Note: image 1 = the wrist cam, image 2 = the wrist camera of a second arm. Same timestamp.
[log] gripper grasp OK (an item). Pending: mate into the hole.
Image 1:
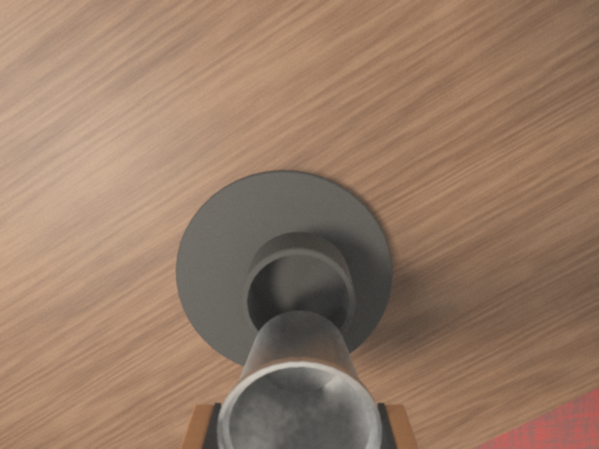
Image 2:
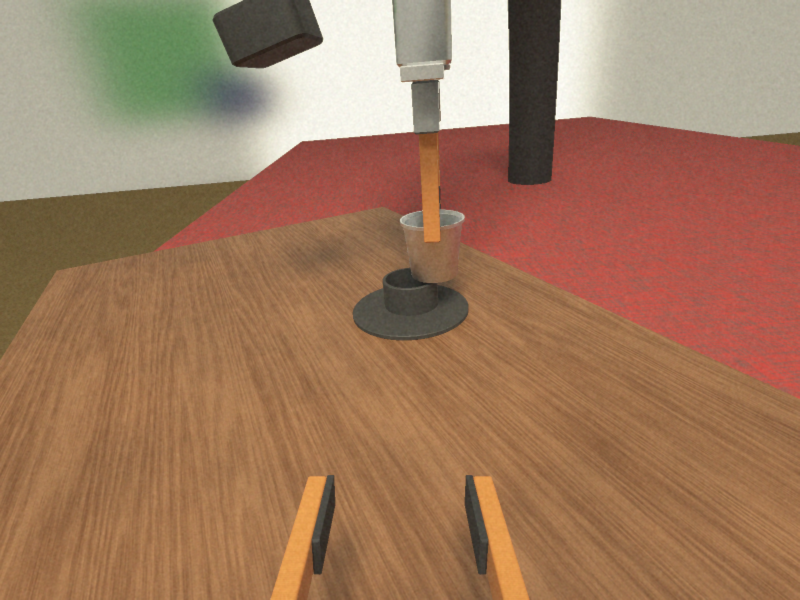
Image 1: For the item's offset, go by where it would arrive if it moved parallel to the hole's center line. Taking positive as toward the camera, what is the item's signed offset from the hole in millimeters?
-16.1 mm
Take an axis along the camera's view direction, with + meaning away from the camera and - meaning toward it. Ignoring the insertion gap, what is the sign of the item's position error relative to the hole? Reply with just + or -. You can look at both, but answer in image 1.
+
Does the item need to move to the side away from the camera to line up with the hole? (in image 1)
No
